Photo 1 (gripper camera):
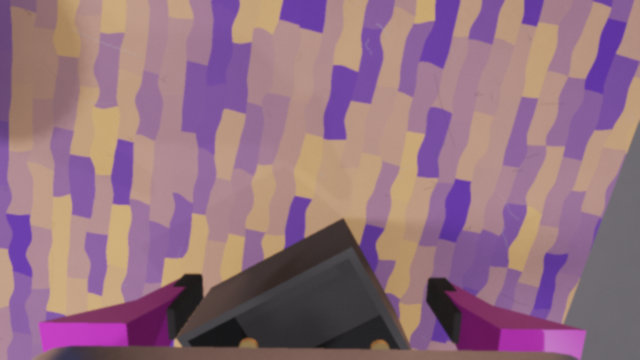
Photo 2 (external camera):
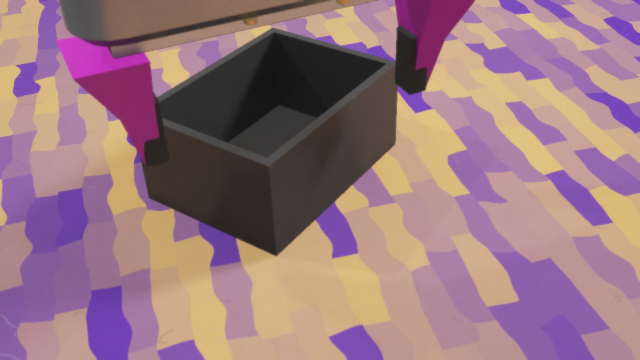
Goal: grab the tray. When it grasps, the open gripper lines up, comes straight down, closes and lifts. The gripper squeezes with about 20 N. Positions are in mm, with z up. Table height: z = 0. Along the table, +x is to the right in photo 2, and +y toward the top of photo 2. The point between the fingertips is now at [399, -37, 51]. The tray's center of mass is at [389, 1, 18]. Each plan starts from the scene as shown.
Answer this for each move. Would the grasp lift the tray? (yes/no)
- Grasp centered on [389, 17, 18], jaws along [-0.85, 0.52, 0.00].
yes
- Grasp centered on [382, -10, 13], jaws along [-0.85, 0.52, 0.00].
yes
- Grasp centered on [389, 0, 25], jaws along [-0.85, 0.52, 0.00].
yes
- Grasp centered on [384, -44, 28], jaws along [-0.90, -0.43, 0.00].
no
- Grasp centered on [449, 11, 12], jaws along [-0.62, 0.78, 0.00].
no
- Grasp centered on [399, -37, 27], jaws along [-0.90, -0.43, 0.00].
no
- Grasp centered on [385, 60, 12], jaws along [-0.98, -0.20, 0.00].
no
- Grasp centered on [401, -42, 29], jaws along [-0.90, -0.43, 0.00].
no
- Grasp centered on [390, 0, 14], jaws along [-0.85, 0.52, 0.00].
yes
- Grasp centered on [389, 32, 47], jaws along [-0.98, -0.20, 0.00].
no
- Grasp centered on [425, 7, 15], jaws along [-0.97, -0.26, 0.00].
yes
